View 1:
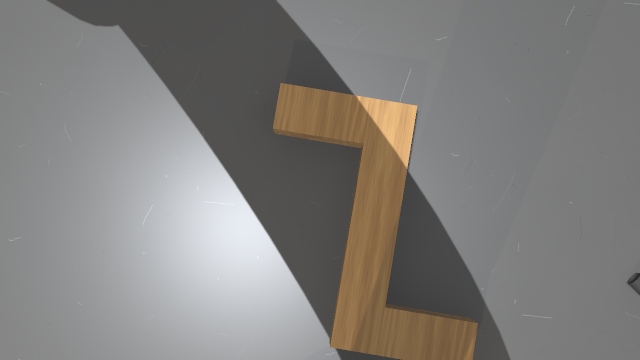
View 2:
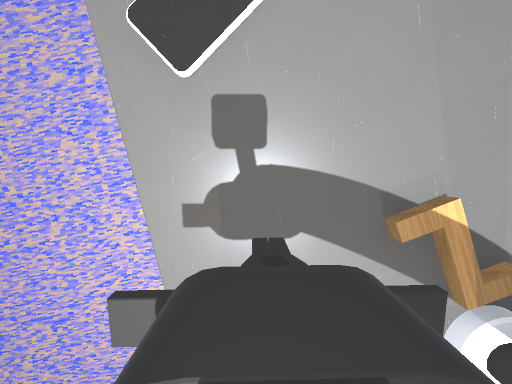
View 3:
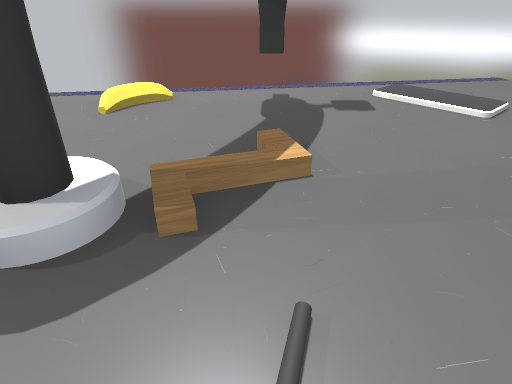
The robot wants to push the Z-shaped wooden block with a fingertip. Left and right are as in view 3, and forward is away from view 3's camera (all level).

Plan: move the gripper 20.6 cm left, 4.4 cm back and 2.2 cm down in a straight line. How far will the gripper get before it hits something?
All the way
